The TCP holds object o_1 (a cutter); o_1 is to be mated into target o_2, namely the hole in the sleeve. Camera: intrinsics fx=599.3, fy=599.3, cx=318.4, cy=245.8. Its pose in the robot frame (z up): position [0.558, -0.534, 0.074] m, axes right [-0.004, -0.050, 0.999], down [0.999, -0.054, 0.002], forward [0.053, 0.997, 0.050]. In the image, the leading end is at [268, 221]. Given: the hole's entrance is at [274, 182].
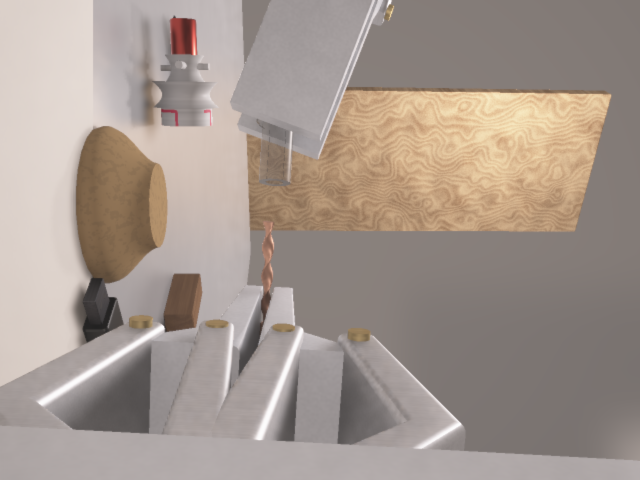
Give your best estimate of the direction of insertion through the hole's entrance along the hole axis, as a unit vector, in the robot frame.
[-0.98, 0.18, 0.06]
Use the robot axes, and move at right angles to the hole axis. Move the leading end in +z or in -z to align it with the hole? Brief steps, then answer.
Move right ≈ 0.9 mm, along [0.06, 0.03, 1.00]
Move away from the camera ≈ -17.7 mm, along [0.17, 0.98, -0.04]
z: 0.9 × 1.0 + -17.7 × -0.04 = 1.6 mm
Answer: +z
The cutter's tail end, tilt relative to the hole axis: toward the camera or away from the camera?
away
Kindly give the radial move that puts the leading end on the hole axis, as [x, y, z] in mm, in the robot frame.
[-3.0, -17.4, 1.6]
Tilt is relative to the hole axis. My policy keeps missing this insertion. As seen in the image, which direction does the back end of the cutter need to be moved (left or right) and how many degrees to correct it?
Left, 2 degrees
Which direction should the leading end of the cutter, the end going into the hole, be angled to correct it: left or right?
right
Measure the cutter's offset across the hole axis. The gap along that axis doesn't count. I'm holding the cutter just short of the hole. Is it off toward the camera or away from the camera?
It's off away from the camera.
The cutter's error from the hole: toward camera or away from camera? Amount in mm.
Away from camera, 17.7 mm.
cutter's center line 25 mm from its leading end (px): [266, 308]
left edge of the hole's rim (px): [266, 181]
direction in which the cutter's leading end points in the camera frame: [0.05, -0.97, -0.25]
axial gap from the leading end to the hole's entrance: 6.8 mm
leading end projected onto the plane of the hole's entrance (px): [270, 197]
